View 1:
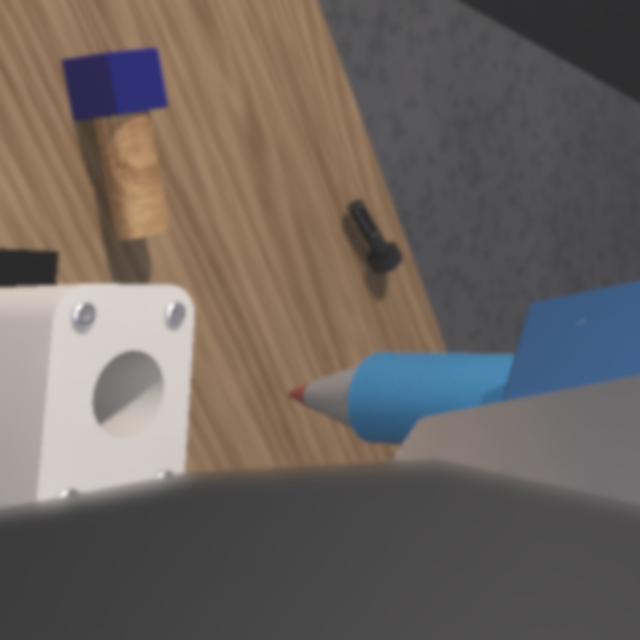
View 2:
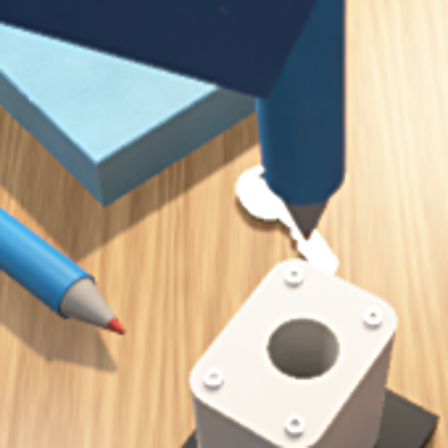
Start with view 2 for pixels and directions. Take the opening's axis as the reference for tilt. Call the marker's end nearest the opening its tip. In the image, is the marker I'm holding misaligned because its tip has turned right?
Yes
